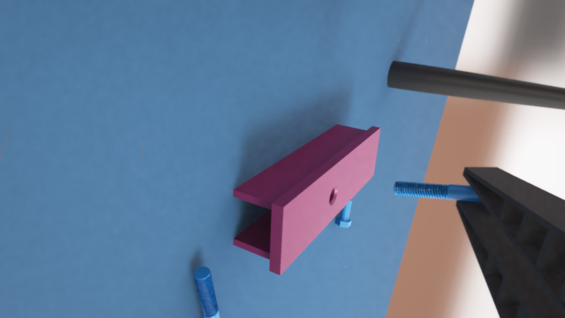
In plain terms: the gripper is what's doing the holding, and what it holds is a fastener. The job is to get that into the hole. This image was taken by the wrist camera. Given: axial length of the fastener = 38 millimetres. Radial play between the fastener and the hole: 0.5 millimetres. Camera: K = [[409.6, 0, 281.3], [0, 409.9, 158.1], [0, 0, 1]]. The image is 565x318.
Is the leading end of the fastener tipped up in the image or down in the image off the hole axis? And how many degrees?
down, 10.5°
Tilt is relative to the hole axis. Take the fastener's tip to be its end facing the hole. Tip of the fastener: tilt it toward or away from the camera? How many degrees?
Toward, 7.2°
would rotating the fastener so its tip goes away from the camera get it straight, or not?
no
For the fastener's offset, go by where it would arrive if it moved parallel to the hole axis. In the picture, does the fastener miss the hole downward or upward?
It misses upward in the picture.
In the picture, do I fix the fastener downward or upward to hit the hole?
Fix it downward in the picture.
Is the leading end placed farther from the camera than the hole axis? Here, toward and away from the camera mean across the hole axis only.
no
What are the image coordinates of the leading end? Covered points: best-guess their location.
[395, 187]
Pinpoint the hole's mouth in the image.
[333, 195]
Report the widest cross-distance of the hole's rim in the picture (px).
16 px
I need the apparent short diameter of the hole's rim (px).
5 px
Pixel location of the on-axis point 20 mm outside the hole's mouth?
[376, 208]
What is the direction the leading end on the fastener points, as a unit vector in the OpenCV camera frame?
[-0.84, -0.04, 0.55]
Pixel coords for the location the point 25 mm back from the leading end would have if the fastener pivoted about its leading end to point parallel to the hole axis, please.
[461, 205]
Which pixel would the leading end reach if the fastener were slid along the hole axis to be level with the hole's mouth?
[335, 171]
